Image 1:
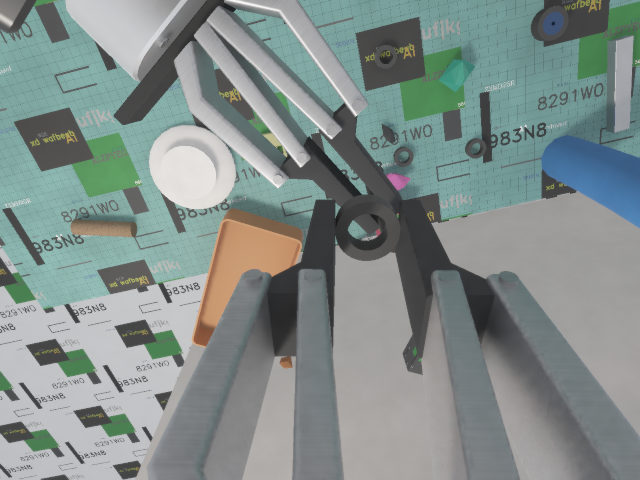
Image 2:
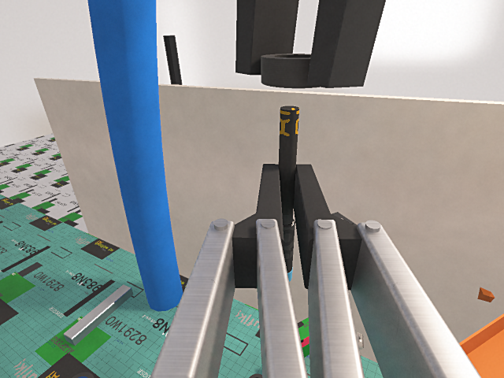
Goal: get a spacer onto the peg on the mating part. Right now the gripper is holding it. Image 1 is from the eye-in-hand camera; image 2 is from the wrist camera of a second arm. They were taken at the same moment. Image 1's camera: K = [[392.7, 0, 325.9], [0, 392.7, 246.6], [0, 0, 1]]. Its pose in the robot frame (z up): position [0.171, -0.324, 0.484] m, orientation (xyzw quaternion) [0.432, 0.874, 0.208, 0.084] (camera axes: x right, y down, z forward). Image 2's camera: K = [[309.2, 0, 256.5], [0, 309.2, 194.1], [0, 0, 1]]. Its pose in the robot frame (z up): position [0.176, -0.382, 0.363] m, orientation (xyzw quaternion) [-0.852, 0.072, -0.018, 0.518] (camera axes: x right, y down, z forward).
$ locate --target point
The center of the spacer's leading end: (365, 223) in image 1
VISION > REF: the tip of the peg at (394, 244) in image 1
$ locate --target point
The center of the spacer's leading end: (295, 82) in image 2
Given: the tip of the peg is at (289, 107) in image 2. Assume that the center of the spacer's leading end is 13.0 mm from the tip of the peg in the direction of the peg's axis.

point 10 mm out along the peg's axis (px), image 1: (398, 255)
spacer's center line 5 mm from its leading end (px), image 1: (367, 228)
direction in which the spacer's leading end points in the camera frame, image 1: [0.00, -0.46, 0.89]
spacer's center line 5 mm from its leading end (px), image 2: (296, 66)
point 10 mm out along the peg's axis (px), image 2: (290, 82)
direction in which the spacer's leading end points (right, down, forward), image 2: [0.00, 0.88, 0.47]
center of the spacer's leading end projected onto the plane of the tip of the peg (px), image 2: (293, 120)
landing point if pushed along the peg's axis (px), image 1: (363, 210)

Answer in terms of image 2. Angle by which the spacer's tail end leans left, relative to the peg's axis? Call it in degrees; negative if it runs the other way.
0.0

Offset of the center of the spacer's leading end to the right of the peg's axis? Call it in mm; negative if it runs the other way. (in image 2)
1.6

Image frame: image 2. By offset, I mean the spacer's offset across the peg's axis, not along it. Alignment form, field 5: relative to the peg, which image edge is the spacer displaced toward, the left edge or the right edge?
Right edge

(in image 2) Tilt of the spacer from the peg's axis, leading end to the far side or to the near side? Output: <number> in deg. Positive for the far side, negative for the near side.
0.0

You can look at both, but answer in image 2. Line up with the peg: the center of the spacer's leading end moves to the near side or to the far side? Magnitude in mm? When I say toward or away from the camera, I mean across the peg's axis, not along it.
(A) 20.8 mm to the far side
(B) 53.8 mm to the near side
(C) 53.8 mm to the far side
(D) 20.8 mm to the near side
A

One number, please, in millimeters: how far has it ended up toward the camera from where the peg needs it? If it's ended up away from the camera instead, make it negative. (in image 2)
+20.8 mm
